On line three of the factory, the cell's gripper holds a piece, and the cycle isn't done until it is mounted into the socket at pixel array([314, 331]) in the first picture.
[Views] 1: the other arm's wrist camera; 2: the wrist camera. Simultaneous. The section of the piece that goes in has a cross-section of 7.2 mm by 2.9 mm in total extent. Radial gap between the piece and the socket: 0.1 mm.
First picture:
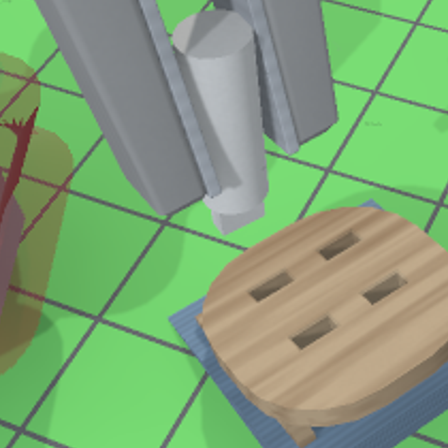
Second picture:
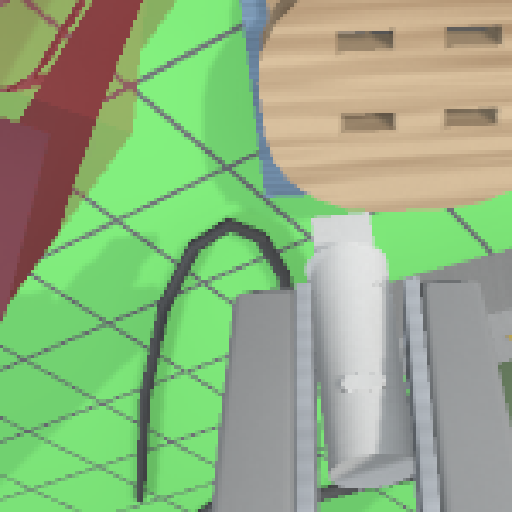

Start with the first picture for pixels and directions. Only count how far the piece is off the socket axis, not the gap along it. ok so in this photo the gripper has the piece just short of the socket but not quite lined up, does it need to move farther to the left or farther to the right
farther to the right
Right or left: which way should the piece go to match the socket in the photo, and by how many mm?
Right, 6.0 mm
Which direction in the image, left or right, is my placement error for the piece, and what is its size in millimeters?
Left, 6.0 mm
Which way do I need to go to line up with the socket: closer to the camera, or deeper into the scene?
Closer to the camera.
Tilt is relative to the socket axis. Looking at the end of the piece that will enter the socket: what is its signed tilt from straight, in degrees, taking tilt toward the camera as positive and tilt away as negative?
-8°
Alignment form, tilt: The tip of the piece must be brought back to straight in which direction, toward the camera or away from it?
The tip must be brought back 8° toward the camera.
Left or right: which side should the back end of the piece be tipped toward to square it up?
Left
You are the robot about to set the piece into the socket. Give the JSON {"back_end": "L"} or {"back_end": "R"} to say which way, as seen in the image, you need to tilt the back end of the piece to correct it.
{"back_end": "L"}
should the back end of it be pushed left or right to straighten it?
left
